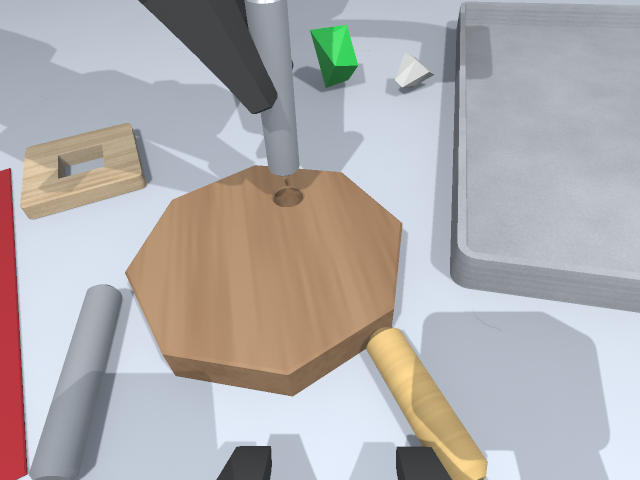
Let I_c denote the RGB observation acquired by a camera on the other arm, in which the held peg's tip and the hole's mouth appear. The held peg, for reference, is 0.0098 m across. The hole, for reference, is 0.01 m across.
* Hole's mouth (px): (288, 196)
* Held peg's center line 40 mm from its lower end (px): (270, 40)
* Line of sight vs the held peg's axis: 52°
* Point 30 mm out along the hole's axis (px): (277, 115)
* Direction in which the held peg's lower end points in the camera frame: [0.02, 0.67, 0.74]
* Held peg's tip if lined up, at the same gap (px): (284, 169)
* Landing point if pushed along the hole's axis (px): (287, 196)
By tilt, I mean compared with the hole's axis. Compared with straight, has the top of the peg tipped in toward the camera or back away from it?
It has tipped 2 degrees in toward the camera.
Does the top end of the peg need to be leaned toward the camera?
No
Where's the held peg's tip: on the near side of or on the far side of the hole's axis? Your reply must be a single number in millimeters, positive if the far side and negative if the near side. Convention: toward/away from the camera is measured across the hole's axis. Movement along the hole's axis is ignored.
0.0
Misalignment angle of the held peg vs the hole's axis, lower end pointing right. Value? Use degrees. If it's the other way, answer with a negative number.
-1
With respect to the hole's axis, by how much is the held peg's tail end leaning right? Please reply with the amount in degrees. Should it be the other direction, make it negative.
1
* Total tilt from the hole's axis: 2°
